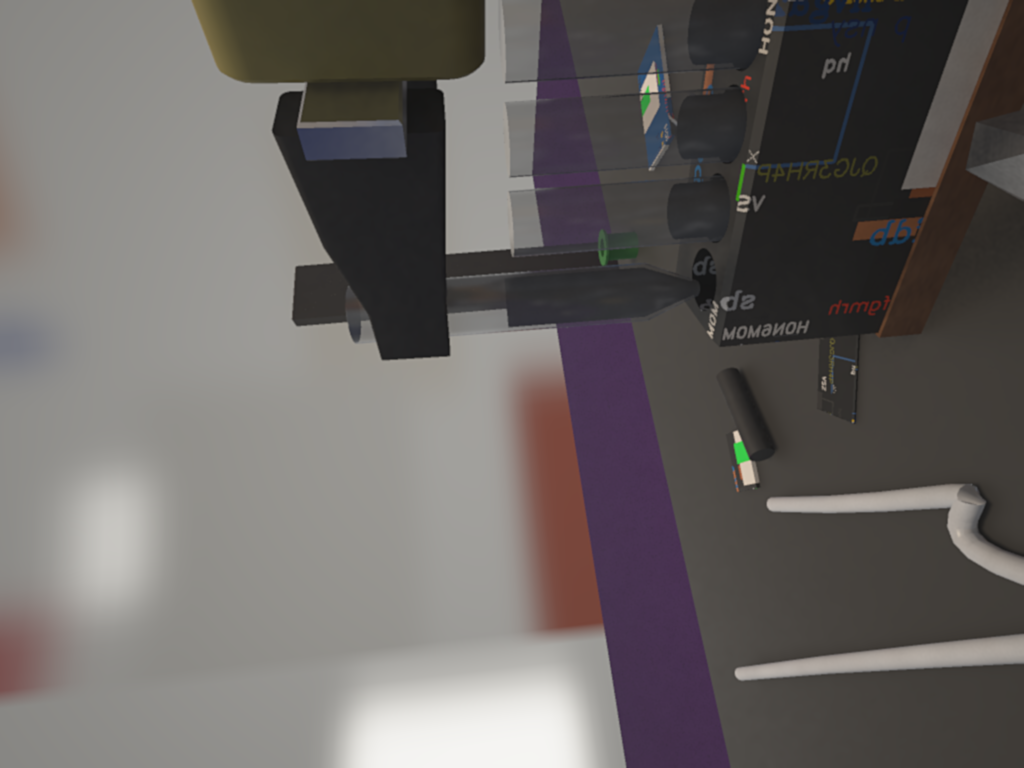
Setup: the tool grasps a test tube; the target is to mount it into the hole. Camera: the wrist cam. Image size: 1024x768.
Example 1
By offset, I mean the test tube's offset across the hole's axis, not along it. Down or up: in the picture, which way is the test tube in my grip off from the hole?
down
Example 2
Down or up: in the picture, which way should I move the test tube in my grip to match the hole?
up
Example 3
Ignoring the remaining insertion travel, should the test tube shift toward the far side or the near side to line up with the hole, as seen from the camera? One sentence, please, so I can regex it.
It should shift toward the near side.
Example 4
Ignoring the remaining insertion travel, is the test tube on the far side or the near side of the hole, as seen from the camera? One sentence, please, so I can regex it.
It is on the far side.
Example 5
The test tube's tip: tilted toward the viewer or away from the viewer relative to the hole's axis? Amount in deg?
2° toward
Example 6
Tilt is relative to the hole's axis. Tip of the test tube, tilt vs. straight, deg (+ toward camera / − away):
2°
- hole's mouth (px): [703, 279]
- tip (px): [697, 288]
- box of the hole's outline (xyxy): [691, 248, 716, 310]
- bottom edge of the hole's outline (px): [704, 310]
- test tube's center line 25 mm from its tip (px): [617, 294]
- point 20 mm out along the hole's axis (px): [639, 285]
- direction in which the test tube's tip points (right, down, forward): [1.00, -0.08, 0.02]
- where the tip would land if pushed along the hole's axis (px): [701, 287]
